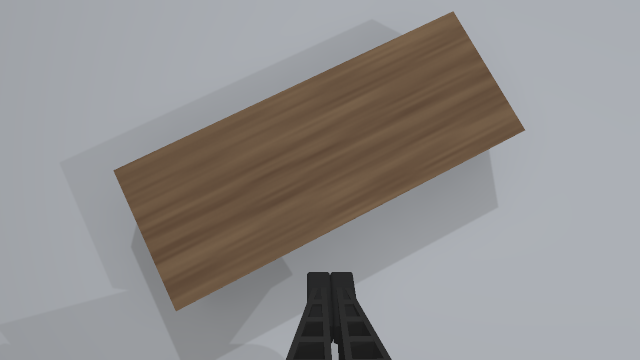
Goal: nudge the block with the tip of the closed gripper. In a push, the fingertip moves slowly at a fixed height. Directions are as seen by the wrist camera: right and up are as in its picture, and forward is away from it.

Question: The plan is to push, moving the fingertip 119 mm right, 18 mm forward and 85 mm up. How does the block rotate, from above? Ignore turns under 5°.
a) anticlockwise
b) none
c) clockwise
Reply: b
